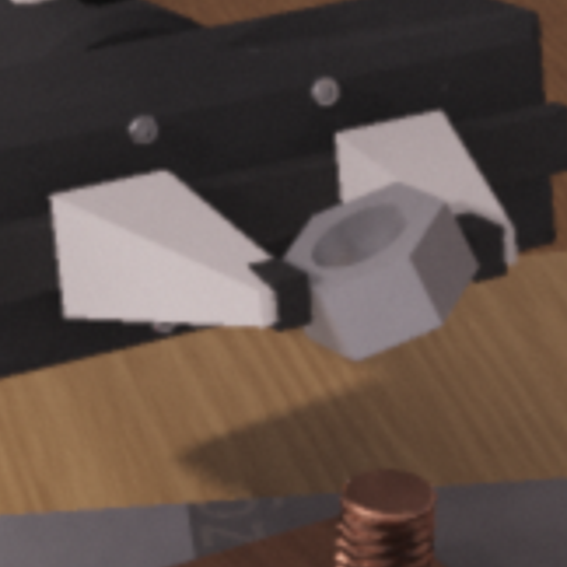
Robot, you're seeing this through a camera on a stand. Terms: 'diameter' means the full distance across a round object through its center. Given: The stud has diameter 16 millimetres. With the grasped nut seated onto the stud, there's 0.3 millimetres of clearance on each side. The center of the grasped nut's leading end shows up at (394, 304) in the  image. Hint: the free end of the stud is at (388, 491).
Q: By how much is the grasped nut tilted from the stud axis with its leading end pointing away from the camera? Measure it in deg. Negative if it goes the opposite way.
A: 5

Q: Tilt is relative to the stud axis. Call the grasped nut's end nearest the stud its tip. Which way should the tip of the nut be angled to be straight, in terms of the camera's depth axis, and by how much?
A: Toward the camera, 5°

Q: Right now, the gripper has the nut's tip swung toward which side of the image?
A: Right

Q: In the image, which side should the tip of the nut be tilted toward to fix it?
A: Left

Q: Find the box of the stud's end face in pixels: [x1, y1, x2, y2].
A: [344, 469, 433, 514]

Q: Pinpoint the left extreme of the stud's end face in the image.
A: (344, 490)

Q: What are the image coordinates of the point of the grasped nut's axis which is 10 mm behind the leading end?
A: (368, 254)

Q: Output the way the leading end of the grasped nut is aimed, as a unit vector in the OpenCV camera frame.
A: [0.38, 0.82, 0.43]

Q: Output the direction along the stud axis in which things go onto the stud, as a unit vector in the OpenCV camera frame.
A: [-0.05, 0.92, 0.38]

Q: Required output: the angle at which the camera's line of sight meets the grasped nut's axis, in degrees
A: 62°

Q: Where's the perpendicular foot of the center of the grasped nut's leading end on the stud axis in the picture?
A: (395, 310)

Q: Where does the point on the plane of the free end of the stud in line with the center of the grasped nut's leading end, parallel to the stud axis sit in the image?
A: (387, 484)
